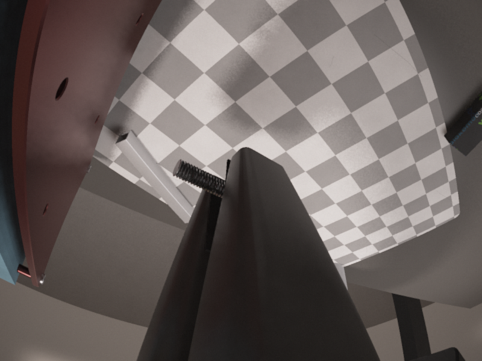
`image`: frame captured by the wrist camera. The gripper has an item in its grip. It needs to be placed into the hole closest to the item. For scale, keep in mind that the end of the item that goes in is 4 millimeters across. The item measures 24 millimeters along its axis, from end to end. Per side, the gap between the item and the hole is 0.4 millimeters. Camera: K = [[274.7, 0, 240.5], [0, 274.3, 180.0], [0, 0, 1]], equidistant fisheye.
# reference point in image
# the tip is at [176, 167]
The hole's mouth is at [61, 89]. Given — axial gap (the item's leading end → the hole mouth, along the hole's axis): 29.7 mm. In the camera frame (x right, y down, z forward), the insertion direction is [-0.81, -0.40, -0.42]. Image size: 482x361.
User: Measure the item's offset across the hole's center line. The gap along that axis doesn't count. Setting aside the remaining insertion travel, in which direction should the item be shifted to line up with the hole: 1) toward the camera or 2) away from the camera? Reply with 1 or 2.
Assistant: 2
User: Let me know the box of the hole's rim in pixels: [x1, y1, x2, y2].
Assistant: [56, 78, 67, 99]
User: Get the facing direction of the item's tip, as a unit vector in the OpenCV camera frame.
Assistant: [-0.82, -0.40, -0.42]
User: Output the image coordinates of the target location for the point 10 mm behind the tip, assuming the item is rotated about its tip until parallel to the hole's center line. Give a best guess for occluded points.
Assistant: [217, 186]
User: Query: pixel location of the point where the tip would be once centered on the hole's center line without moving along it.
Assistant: [181, 148]
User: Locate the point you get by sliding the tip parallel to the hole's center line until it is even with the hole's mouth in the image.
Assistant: [48, 105]
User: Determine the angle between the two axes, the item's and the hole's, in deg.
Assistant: 0 degrees
